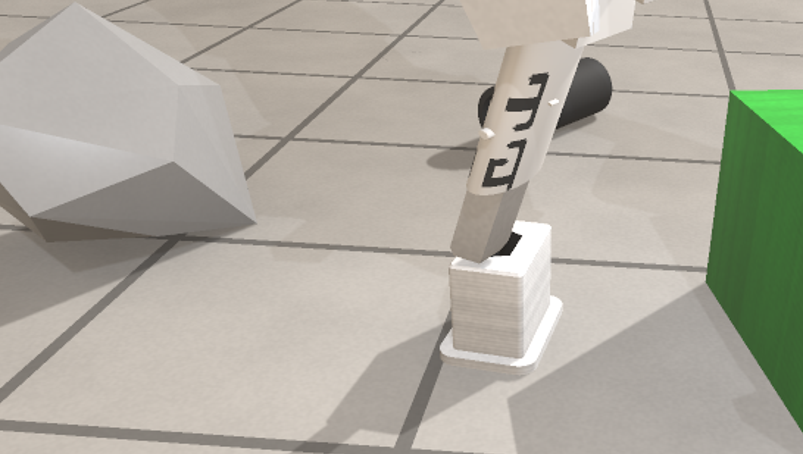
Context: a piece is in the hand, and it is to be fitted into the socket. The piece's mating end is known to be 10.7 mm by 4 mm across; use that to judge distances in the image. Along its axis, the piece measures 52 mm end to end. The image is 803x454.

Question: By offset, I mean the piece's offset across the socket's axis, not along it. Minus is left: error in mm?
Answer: -3.1 mm
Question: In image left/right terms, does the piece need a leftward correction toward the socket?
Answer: No
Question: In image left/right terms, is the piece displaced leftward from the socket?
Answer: Yes
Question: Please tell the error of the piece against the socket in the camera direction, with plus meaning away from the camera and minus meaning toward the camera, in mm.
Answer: -5.8 mm
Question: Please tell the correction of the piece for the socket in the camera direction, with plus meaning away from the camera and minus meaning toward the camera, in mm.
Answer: +5.8 mm
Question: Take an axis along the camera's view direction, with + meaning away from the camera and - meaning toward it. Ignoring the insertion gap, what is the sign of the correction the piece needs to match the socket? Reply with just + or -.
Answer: +
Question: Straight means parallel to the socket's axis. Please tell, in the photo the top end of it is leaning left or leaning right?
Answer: right
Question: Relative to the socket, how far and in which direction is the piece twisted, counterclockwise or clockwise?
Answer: It's twisted 16° clockwise.
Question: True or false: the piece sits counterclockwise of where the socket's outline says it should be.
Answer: False.
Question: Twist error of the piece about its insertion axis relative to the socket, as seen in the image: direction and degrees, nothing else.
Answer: clockwise 16°
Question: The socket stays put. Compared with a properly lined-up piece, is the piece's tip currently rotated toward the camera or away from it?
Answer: The tip is rotated 10° away from the camera.
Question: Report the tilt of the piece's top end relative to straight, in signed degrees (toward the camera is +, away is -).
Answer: +10°
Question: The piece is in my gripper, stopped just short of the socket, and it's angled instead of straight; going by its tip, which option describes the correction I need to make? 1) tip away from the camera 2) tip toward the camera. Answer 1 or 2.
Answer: 2
